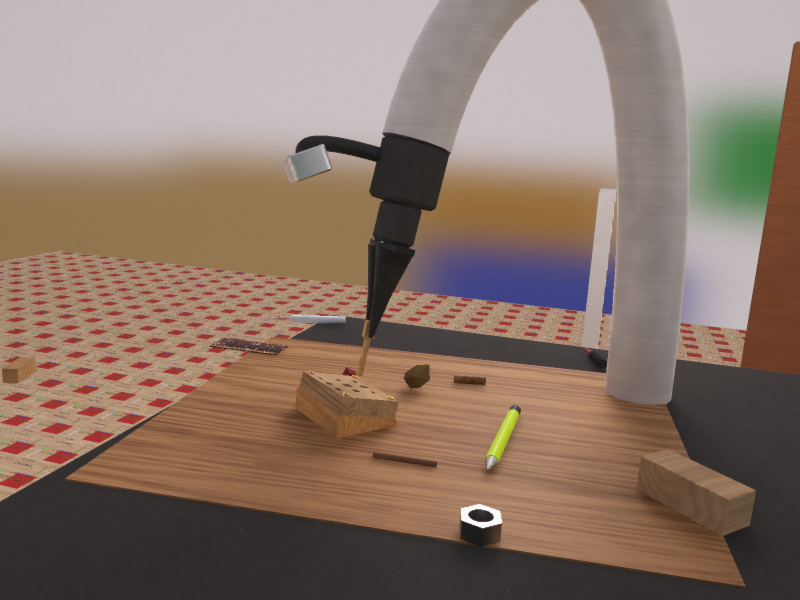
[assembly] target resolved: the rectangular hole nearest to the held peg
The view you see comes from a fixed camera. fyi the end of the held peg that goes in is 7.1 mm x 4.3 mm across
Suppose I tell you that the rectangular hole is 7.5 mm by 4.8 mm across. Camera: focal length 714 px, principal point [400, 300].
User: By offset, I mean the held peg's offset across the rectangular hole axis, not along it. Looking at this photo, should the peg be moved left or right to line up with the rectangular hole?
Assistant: It should be moved left.

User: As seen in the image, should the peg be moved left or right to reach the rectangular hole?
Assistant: Left
